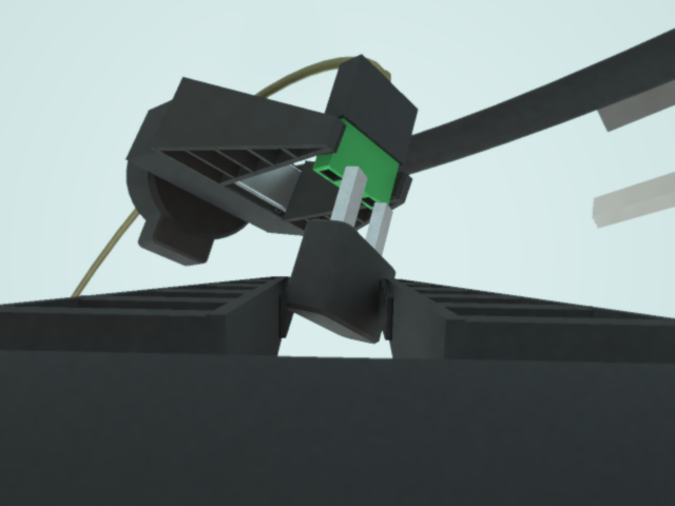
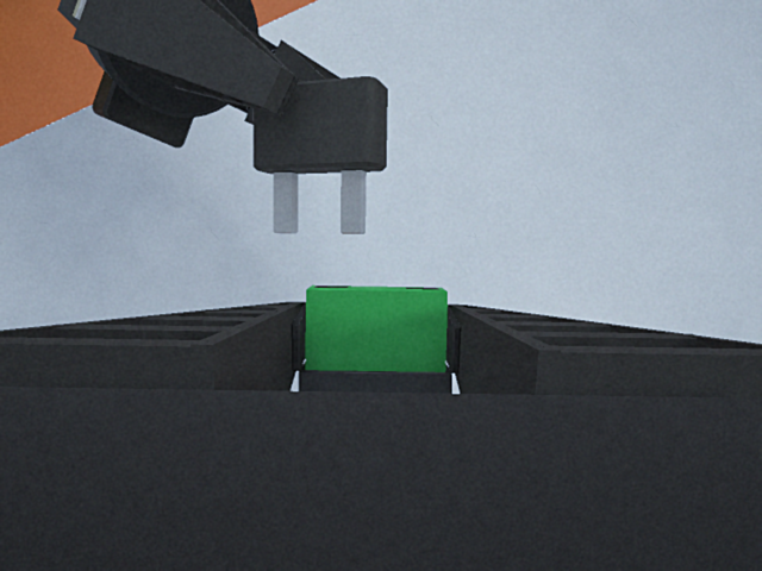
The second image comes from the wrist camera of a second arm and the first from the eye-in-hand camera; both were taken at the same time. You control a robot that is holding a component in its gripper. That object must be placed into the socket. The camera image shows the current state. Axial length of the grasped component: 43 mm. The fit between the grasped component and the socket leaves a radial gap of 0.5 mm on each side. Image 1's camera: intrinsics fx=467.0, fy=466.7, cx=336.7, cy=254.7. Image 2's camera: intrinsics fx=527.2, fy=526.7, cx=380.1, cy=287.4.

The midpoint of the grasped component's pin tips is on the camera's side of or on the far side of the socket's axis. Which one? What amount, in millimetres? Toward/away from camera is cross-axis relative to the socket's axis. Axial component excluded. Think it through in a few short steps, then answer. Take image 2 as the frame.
Image 2: tip at [318, 233], socket at [376, 287]
Image 1: tip at [371, 189], socket at [351, 189]
Let g be the gap along the axis, d the offset away from image 2's camera, and s the offset to the right in image 2
s ≈ -15.7 mm
In image 2 it looks 15.7 mm out along the axis: 1.0 g + 0.08 d + 0.01 s = 15.7
In image 1 it looks 5.8 mm across the axis (right is positive): 0.59 d + 0.81 s = 5.8
Solving: g = 13.3 mm, d = 31.4 mm
=> Far side, 31.4 mm

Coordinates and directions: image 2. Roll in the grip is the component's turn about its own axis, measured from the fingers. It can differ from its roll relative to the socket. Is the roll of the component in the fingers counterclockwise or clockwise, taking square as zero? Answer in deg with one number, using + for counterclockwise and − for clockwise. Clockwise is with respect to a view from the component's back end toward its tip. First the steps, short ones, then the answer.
Across its tip, its midline runs from [276, 233] to [363, 234]
Square in the fingers, that would run from [290, 233] to [350, 234]
So it's rolled about 27° counterclockwise
=> 27

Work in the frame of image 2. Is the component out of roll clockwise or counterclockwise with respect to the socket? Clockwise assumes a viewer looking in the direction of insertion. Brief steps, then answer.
Across its tip, its midline runs from [276, 233] to [363, 234]
Matched to the socket, that would run from [270, 233] to [366, 234]
So it's rolled about 19° clockwise
=> Clockwise

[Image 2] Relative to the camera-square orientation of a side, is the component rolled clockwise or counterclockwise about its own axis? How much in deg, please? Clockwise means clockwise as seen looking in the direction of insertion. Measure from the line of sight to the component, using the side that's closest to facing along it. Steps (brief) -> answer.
Across its tip, its midline runs from [276, 233] to [363, 234]
Square to the camera, that would run from [270, 233] to [365, 234]
So it's rolled about 25° clockwise
=> Clockwise, 25 degrees
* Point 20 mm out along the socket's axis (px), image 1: [337, 238]
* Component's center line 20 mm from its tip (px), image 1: [354, 251]
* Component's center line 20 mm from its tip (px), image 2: [319, 165]
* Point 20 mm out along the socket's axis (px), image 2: [378, 204]
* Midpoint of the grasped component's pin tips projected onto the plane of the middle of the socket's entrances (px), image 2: [318, 278]
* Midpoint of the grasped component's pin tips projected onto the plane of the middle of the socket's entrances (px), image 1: [382, 151]

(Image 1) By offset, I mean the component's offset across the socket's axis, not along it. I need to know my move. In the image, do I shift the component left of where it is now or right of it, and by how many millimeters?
Left of it, 6.5 mm

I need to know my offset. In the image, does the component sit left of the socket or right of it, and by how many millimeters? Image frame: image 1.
Right of it, 6.5 mm
